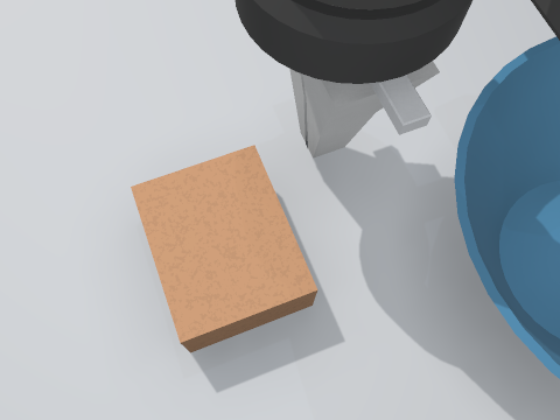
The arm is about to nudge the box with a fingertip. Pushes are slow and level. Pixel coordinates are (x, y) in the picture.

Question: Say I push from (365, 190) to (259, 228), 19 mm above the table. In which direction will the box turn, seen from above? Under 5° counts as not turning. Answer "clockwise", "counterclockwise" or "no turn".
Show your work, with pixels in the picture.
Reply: In the picture, it goes mostly left.
The center of mass is at (223, 247). Projected to the push's height, it's at (222, 242).
The push's line passes through the center of mass.
Pushing left, through the center of mass, slides it with almost no turn.
Answer: no turn
